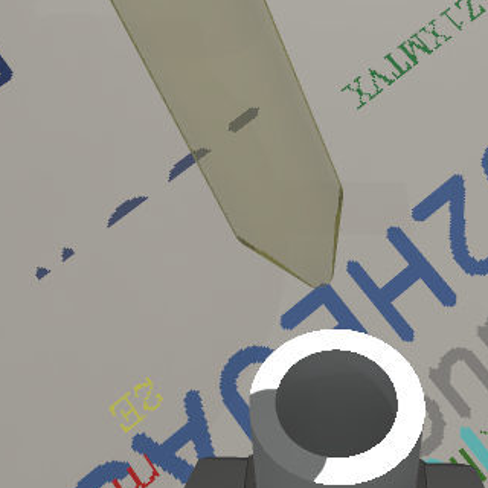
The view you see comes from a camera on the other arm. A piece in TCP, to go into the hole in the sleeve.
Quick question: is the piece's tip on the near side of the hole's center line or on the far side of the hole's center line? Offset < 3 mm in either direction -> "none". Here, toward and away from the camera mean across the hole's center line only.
far side
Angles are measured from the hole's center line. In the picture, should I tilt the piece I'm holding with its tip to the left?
Yes
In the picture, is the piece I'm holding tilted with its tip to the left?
No
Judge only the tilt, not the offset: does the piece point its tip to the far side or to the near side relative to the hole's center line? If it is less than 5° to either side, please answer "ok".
ok
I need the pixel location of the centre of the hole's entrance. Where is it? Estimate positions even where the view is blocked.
[336, 400]
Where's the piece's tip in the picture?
[320, 277]
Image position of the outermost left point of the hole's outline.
[275, 399]
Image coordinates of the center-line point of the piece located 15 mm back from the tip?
[260, 151]
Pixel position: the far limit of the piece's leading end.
[320, 267]
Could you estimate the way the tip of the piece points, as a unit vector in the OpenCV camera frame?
[0.32, 0.78, 0.53]
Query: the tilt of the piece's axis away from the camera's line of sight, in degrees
46
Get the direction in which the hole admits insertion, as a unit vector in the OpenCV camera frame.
[0.01, 0.81, 0.59]
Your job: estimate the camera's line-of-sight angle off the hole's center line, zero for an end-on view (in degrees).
34
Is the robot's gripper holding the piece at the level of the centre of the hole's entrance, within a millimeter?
no
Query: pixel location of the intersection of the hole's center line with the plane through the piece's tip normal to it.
[337, 323]
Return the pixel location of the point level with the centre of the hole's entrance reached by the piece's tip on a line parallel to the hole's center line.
[320, 354]
